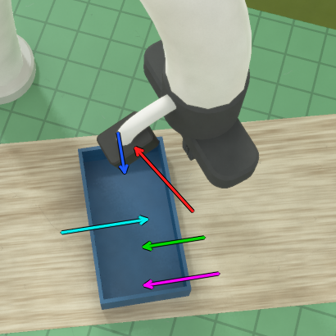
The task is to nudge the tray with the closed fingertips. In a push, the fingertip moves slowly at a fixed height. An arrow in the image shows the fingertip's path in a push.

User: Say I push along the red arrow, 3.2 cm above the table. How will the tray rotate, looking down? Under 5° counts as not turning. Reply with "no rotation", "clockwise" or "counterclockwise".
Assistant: counterclockwise
